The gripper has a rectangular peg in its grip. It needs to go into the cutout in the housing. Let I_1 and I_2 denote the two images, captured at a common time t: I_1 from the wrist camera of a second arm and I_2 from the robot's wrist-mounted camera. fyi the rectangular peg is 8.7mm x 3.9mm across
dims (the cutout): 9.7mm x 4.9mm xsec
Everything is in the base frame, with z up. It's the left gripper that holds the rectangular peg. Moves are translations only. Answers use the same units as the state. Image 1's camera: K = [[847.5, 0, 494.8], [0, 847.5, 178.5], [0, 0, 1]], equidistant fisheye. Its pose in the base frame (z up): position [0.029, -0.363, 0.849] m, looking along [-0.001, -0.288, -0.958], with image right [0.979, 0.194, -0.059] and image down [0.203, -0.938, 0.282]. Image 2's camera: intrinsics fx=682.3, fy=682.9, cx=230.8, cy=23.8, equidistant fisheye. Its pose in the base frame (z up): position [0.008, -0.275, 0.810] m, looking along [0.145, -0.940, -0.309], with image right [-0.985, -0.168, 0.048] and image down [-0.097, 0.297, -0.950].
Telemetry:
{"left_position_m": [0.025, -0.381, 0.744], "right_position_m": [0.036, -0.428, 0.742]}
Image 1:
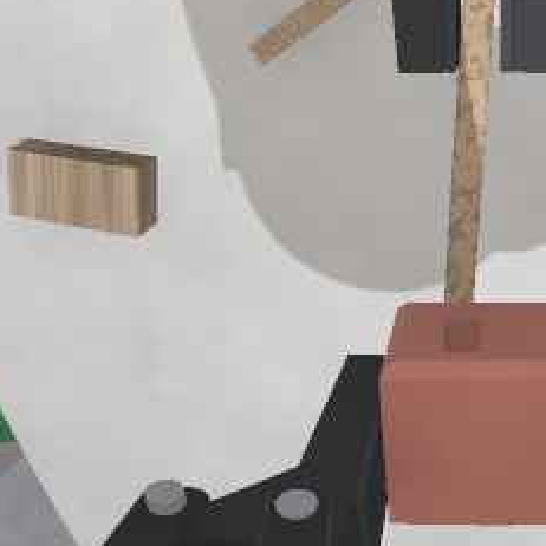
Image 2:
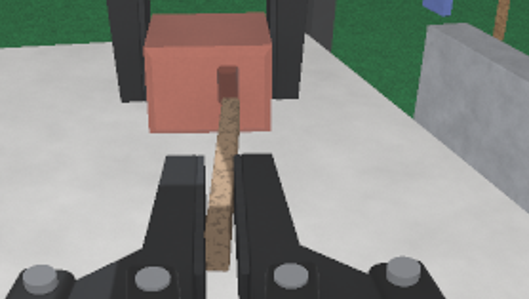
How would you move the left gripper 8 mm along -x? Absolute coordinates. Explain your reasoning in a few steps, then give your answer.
Now at [0.025, -0.381, 0.744]
Move by [-0.008, 0.000, 0.000]
x: 0.025 - 0.008 = 0.017
y: -0.381 + 0.000 = -0.381
z: 0.744 + 0.000 = 0.744
Answer: [0.017, -0.381, 0.744]
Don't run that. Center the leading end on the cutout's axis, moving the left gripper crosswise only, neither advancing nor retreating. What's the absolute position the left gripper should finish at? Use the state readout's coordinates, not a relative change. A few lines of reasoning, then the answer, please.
Now at [0.025, -0.381, 0.744]
Move by [0.001, 0.000, 0.006]
x: 0.025 + 0.001 = 0.026
y: -0.381 + 0.000 = -0.381
z: 0.744 + 0.006 = 0.750
Answer: [0.026, -0.381, 0.750]
